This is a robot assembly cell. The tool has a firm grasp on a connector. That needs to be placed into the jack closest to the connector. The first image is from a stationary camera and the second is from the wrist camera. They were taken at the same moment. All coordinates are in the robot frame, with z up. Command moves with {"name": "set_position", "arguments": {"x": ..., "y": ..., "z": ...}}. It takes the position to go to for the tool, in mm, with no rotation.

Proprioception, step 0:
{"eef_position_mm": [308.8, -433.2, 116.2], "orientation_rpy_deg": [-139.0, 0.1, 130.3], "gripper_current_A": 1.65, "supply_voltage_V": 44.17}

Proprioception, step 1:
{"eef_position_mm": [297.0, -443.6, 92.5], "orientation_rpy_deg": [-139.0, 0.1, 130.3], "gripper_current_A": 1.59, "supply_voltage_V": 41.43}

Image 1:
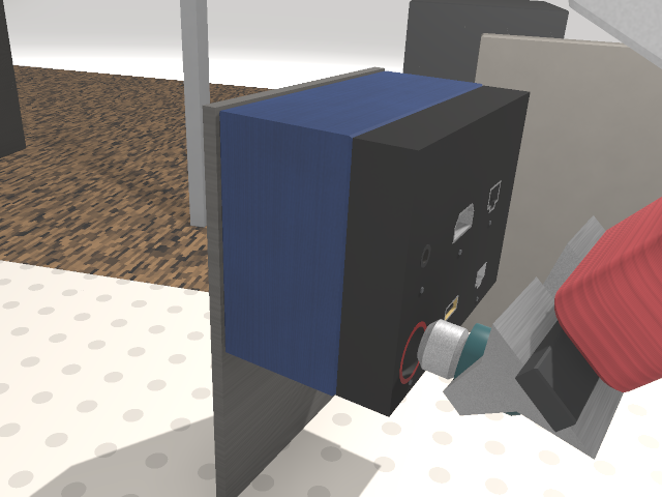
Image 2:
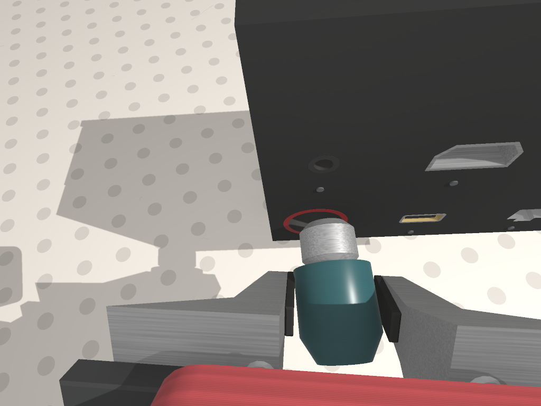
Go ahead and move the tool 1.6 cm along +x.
{"name": "set_position", "arguments": {"x": 313.0, "y": -443.6, "z": 92.5}}
